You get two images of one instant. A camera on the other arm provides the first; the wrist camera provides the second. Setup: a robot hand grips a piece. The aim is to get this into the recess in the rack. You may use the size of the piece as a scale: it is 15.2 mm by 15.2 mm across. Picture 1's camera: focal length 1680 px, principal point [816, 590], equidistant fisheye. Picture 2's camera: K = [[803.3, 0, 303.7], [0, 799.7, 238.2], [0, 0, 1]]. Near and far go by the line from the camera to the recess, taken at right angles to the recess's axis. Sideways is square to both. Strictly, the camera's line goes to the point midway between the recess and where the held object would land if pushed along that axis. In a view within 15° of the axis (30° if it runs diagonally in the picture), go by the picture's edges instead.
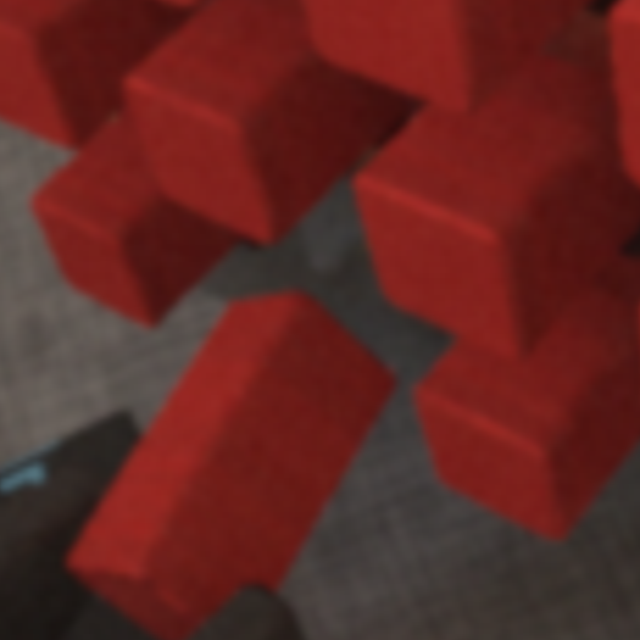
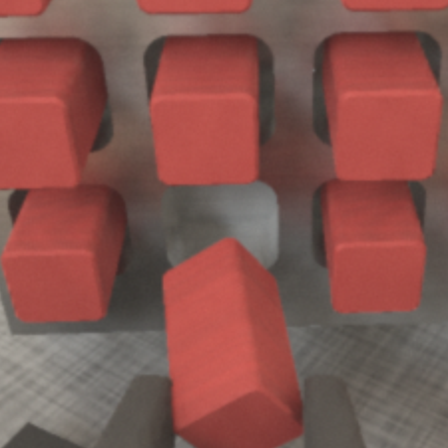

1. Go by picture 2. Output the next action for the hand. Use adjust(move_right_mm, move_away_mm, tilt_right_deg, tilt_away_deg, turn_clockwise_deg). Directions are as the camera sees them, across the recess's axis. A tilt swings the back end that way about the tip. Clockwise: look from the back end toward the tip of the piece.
adjust(-0.4, -3.3, -8, -5, 31)
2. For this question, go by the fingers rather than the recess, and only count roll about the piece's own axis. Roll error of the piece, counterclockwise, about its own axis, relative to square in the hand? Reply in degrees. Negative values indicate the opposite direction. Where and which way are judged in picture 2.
+31
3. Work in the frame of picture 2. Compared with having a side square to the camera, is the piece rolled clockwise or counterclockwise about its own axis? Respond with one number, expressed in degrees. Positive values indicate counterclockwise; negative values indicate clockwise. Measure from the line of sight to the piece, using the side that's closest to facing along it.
+29
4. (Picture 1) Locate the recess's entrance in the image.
[370, 250]
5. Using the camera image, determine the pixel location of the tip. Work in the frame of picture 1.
[315, 340]
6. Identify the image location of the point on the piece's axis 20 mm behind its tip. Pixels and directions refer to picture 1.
[214, 503]
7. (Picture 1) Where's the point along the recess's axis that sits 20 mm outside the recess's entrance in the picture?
[244, 387]
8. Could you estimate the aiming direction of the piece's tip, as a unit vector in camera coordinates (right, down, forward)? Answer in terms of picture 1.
[0.38, -0.84, 0.40]
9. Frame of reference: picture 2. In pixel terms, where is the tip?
[220, 278]
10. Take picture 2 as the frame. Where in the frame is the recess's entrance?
[221, 228]
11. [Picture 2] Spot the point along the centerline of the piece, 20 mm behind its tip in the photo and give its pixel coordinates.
[233, 366]
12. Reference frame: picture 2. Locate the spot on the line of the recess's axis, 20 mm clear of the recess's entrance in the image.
[216, 300]
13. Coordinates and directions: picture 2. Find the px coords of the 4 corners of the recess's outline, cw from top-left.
[158, 182], [276, 179], [278, 271], [169, 274]
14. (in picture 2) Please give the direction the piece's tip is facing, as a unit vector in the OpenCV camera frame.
[-0.18, -0.65, 0.74]
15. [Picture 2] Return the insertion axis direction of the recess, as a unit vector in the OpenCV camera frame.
[-0.05, -0.59, 0.81]
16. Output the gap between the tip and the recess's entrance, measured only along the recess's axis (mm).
10
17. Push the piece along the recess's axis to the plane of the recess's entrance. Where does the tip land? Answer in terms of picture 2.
[222, 243]
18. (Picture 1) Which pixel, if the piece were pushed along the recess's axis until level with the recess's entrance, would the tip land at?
[377, 272]
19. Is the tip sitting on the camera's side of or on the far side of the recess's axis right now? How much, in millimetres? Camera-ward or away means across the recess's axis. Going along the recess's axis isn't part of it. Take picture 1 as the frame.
3 mm to the far side
